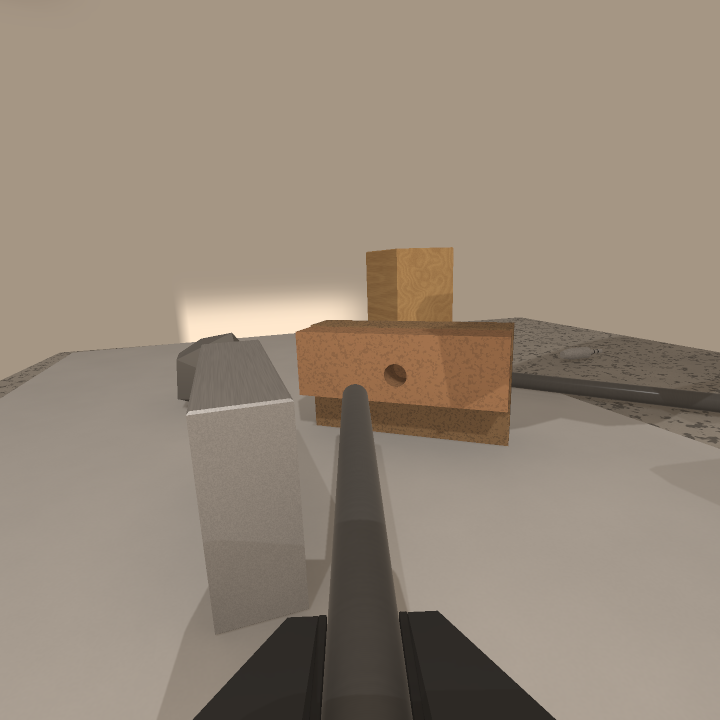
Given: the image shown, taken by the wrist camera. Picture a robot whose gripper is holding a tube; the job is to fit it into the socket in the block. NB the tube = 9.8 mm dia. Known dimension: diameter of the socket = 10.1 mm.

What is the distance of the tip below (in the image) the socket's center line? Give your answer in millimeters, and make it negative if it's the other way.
3.0

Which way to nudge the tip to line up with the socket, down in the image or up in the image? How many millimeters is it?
Up, 3.0 mm

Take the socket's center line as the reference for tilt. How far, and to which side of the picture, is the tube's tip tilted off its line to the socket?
21.7° to the left

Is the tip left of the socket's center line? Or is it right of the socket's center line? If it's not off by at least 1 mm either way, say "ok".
Left

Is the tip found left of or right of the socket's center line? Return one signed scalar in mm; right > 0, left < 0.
-9.2

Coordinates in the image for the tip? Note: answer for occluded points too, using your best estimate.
(355, 396)

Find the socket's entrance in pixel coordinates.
(395, 375)

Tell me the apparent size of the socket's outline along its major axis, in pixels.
24 px

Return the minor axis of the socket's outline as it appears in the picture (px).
22 px

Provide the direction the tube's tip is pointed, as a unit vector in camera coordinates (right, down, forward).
[-0.02, -0.20, 0.98]

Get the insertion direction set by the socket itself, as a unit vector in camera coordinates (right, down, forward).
[0.35, -0.22, 0.91]

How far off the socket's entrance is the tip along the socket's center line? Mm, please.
23.6 mm

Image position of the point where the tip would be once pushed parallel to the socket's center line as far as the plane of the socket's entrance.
(374, 380)

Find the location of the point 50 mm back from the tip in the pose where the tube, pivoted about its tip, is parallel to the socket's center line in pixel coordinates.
(290, 450)

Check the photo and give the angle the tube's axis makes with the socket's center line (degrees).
21.8 degrees
